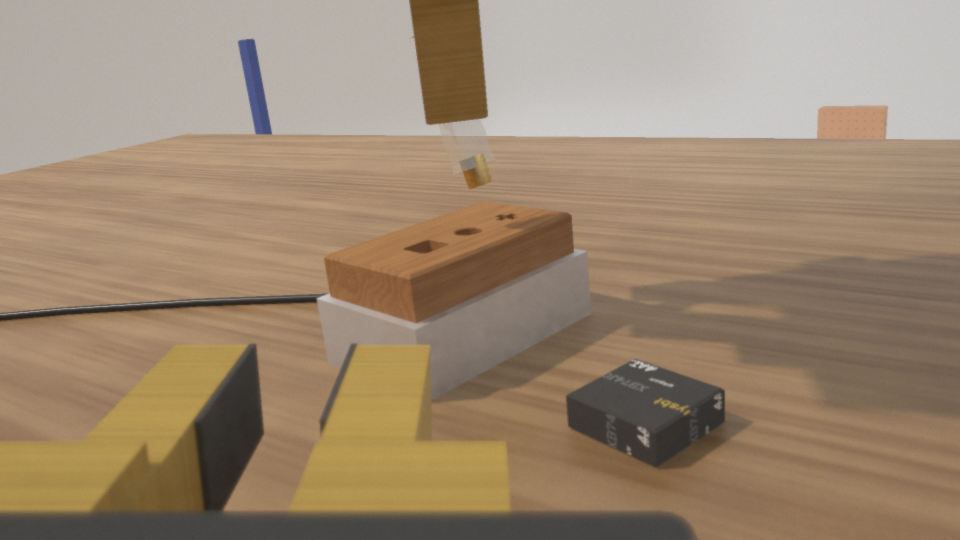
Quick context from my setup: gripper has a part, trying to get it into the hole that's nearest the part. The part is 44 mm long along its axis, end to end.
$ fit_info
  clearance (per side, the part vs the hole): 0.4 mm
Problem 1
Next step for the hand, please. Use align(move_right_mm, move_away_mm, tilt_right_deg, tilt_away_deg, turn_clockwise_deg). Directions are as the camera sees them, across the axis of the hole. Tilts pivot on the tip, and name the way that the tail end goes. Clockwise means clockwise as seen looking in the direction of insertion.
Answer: align(-4.9, -0.4, 13, -10, 0)
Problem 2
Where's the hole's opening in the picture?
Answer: (468, 231)
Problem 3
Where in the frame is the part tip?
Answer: (480, 185)
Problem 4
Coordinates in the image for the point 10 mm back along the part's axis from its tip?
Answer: (469, 151)
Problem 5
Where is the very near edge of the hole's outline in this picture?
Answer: (468, 234)
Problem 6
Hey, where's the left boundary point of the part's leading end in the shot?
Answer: (468, 189)
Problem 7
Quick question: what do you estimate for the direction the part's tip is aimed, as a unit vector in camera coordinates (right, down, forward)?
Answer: [0.32, 0.94, 0.14]
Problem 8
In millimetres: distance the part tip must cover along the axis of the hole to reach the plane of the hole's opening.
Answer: 12.9 mm
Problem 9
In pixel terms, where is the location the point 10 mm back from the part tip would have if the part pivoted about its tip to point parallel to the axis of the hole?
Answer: (477, 150)
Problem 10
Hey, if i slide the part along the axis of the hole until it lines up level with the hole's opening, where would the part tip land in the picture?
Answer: (485, 228)
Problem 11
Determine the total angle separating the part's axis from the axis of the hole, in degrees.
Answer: 16
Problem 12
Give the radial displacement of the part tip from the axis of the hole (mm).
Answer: 4.9
